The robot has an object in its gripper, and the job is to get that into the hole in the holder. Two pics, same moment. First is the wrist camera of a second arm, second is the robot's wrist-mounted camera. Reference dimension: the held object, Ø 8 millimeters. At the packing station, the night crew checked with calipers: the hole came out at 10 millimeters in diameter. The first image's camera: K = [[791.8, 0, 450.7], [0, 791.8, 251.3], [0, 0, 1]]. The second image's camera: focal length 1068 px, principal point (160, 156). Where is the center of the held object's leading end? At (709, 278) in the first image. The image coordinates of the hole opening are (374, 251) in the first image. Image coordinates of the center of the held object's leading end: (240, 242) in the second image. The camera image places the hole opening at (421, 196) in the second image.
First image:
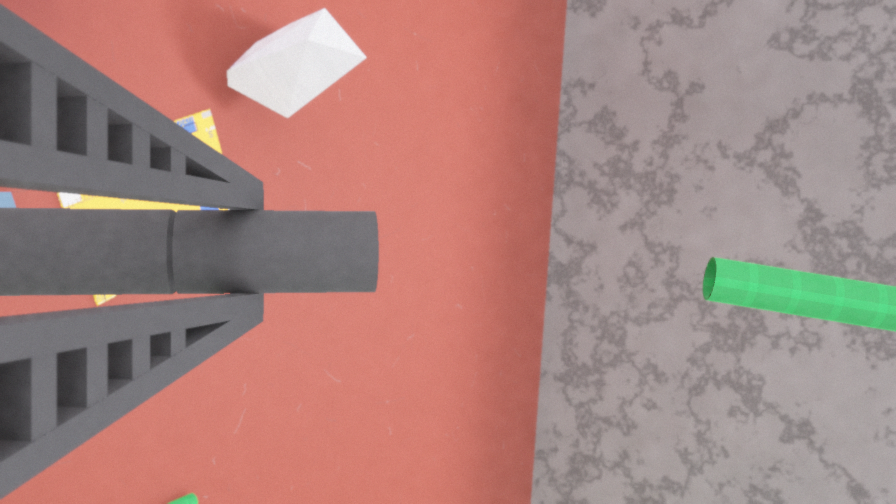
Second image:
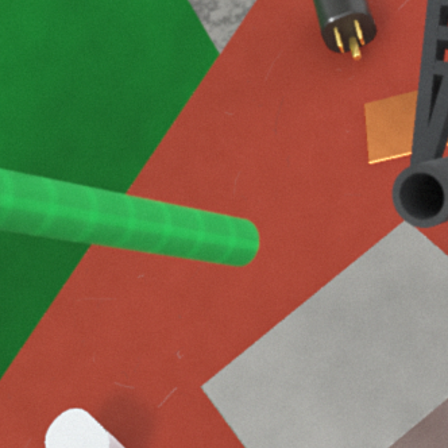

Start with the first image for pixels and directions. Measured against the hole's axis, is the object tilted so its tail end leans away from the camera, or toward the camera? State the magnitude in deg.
toward, 14°

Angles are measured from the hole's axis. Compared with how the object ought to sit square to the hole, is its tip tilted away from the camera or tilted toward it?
Away from the camera

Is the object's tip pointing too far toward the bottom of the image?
No

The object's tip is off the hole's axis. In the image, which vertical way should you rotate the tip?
Down

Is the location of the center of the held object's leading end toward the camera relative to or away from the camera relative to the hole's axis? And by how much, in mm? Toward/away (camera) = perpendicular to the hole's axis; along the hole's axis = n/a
away, 1 mm

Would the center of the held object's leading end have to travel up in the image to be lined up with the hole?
yes

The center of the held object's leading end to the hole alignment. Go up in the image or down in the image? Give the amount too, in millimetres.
up, 5 mm
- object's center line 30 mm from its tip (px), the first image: (876, 305)
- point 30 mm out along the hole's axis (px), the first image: (548, 251)
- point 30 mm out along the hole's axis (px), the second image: (354, 216)
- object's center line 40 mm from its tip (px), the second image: (58, 209)
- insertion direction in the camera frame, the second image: [0.61, -0.10, 0.79]
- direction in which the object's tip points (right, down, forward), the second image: [0.69, 0.17, 0.70]
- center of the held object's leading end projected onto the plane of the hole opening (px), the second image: (399, 196)
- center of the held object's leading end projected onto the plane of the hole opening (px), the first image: (374, 280)

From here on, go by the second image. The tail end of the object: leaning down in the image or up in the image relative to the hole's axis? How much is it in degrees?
up, 17°
